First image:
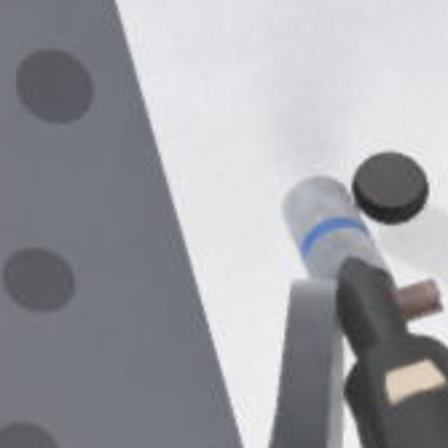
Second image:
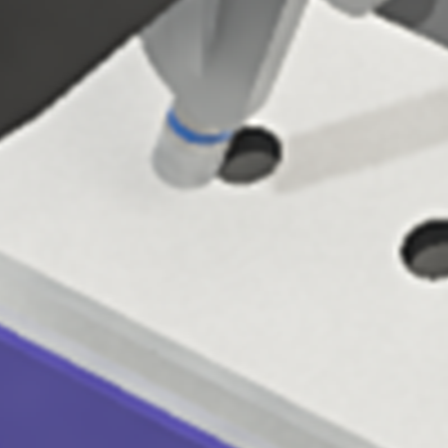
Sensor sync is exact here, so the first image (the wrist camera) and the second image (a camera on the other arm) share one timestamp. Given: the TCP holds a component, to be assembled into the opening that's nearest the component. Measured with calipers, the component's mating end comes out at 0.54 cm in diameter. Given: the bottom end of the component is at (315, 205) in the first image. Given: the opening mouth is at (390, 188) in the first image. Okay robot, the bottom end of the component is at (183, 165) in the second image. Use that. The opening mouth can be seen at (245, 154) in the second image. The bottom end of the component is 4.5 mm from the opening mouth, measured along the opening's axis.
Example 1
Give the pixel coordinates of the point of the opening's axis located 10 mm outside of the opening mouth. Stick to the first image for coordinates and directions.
(389, 234)

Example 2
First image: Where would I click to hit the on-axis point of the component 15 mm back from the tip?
(371, 321)

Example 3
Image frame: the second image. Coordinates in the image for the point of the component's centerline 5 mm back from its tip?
(198, 125)

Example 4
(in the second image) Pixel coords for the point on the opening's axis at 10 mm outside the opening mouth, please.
(227, 80)

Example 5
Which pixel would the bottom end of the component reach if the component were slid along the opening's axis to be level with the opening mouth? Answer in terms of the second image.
(192, 197)

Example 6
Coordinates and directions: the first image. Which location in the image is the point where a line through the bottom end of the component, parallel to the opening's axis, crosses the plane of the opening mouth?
(319, 185)

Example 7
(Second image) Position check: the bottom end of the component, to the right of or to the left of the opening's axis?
left

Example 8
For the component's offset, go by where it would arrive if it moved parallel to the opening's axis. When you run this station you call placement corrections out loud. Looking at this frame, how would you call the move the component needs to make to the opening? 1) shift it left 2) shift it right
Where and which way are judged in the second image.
2

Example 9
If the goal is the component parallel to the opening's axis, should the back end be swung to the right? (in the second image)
no

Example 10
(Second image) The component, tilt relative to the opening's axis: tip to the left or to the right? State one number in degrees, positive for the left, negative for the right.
22

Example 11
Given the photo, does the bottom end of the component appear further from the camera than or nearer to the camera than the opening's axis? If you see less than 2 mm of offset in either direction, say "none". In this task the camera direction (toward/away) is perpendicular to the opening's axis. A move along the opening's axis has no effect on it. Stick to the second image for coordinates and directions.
nearer

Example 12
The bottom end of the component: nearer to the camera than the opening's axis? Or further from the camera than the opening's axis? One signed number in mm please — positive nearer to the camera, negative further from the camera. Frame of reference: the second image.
3

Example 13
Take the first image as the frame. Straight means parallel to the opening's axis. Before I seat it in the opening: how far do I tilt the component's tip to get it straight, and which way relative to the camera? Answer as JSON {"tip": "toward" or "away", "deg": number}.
{"tip": "away", "deg": 11}

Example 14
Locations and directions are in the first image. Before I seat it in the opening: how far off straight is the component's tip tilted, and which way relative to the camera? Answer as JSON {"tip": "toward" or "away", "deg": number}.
{"tip": "toward", "deg": 11}
